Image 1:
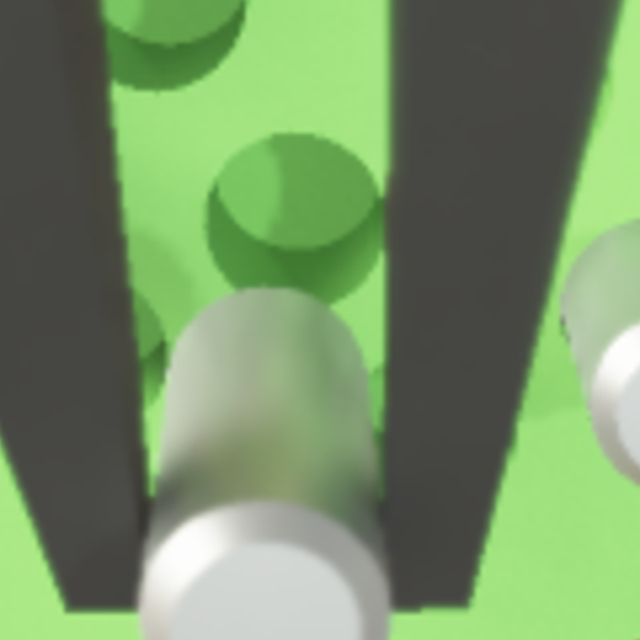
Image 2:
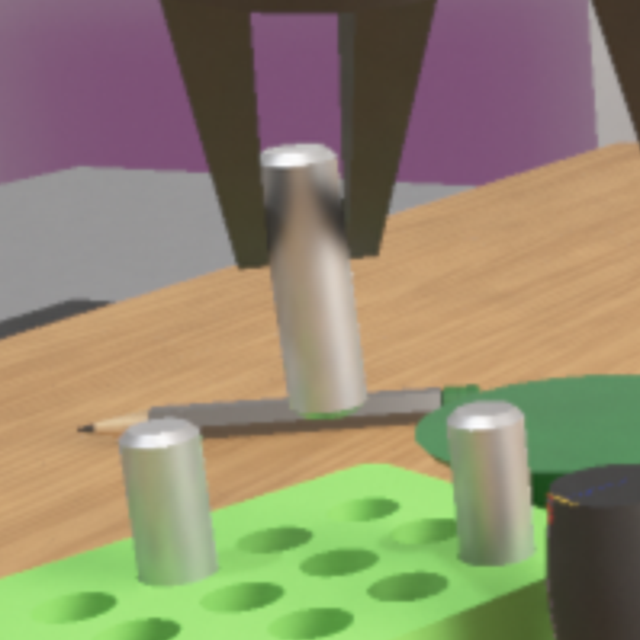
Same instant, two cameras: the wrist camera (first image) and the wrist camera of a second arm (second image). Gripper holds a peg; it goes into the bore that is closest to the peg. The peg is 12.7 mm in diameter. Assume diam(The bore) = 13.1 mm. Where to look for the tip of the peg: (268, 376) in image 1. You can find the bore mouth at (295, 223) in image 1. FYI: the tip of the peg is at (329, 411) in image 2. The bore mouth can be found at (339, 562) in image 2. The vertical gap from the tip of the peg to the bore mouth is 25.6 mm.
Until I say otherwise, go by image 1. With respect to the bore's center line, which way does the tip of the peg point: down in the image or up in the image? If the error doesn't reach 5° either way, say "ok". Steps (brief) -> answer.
Tip at (268, 376)
30 mm back along its center line: (266, 536)
If it were straight, that would be at (256, 536)
The difference has a component of 0.1 px down in the image
At about 17.36 px/mm, that's 0.1 / 17.36 = 0.0 mm
Its rear end leans asin(0.0 / 30) = 0° that way
Answer: ok

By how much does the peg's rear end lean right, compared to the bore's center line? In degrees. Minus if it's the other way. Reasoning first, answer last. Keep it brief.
Tip at (268, 376)
30 mm back along its center line: (266, 536)
If it were straight, that would be at (256, 536)
The difference has a component of 9.7 px right
At about 18.43 px/mm, that's 9.7 / 18.43 = 0.5 mm
Its rear end leans asin(0.5 / 30) = 1° that way, so its tip points left
Answer: 1

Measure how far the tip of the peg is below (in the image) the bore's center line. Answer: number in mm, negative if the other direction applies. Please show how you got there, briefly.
Tip at (268, 376), bore at (295, 223)
Gap along the axis ≈ 25.6 mm
Pushed straight in, it lands at (275, 274)
Its miss has a component of 51.3 px down in the image
Scale that way ≈ 13.65 px/mm
Offset = 51.3 / 13.65 = 3.8 mm
Answer: 3.8

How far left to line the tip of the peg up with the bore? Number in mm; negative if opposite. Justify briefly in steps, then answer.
Tip at (268, 376), bore at (295, 223)
Gap along the axis ≈ 25.6 mm
Pushed straight in, it lands at (275, 274)
Its miss has a component of 20.6 px left
Scale that way ≈ 13.91 px/mm
Offset = 20.6 / 13.91 = 1.5 mm
Answer: -1.5
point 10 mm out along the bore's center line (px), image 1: (293, 258)
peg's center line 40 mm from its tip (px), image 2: (297, 175)
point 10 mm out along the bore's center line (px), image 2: (332, 507)
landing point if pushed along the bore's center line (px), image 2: (346, 553)
